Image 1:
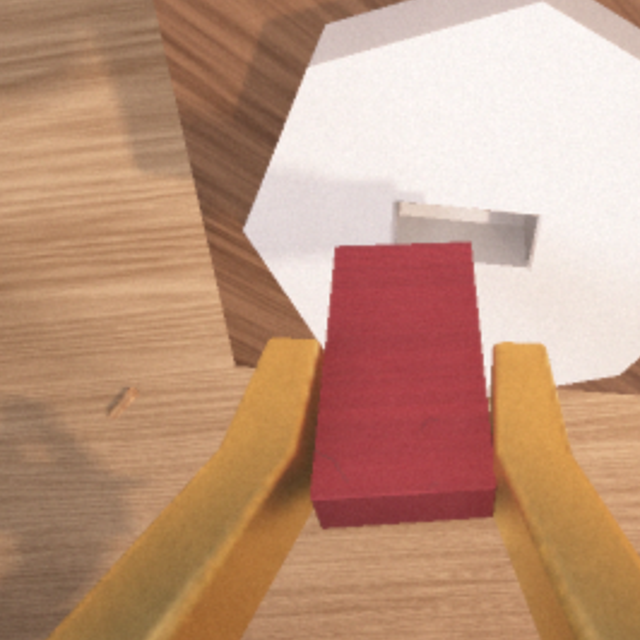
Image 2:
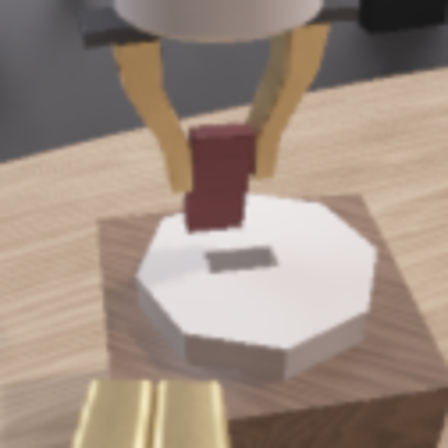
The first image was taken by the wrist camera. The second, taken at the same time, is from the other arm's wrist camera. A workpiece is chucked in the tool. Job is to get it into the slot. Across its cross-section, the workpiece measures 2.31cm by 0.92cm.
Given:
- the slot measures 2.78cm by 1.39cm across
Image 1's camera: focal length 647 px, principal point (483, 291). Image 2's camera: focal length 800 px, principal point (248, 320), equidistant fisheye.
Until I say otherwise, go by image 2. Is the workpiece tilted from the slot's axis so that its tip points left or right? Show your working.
Tip at (212, 224)
30 mm back along its center line: (219, 163)
If it were straight, that would be at (211, 161)
The difference has a component of 7.3 px right
At about 2.63 px/mm, that's 7.3 / 2.63 = 2.8 mm
Its tail end leans asin(2.8 / 30) = 5° that way, so its tip points left
So: left

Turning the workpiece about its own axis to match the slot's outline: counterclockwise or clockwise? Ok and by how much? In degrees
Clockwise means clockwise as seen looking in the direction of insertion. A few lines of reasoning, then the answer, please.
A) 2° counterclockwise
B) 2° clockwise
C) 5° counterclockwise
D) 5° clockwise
Across its tip, its midline runs from (184, 227) to (240, 222)
Matched to the slot, that would run from (184, 225) to (240, 223)
So it's rolled about 5° counterclockwise
So: D

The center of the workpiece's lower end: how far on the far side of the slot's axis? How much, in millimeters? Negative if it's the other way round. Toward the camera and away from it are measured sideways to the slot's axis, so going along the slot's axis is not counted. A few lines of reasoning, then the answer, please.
Image 2: tip at (212, 224), slot at (241, 258)
Image 1: tip at (405, 261), slot at (464, 238)
Let g be the gap along the axis, d the offset away from image 2's camera, and s the offset to the right in image 2
s ≈ -11.6 mm
In image 2 it looks 13.6 mm out along the axis: 0.77 g + 0.63 d + 0.01 s = 13.6
In image 1 it looks 4.4 mm out along the axis: 0.64 g - 0.75 d + 0.19 s = 4.4
Solving: g = 14.7 mm, d = 3.8 mm
So: 3.8

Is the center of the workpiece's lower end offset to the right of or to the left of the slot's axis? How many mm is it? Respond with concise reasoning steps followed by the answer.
Tip at (212, 224), slot at (241, 258)
Gap along the axis ≈ 14.8 mm
Pushed straight in, it lands at (213, 253)
Its miss has a component of 28.2 px left
Scale that way ≈ 2.42 px/mm
Offset = 28.2 / 2.42 = 11.7 mm
So: left, 11.7 mm

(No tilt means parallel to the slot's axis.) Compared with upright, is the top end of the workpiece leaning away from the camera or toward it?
toward

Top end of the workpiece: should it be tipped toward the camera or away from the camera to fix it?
away
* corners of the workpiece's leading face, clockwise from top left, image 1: (335, 245), (471, 240), (470, 277), (342, 282)
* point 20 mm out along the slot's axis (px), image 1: (462, 310)
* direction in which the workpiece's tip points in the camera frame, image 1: [-0.08, -0.74, 0.67]
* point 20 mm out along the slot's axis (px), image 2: (241, 219)
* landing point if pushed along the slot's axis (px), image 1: (411, 210)

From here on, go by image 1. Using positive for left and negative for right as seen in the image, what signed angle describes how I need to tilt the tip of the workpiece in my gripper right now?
-5°

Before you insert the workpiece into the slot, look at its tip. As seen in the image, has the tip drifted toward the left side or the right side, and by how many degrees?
The left side, 5 degrees
